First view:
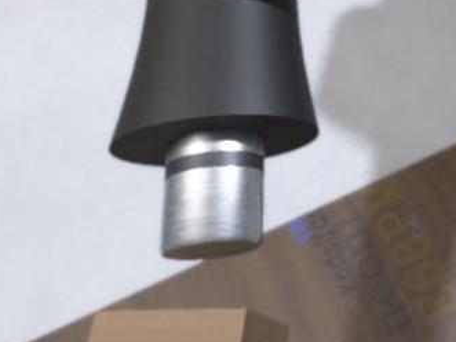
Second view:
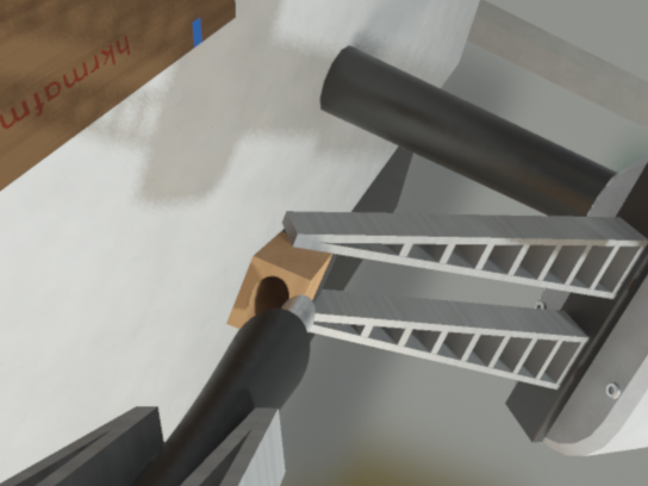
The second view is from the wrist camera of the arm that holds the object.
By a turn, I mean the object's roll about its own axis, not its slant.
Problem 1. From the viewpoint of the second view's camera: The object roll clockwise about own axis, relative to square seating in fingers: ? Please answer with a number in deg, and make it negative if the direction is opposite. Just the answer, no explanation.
29
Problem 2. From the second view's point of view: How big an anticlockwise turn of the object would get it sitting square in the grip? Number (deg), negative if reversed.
29
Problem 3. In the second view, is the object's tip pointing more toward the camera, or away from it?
Away
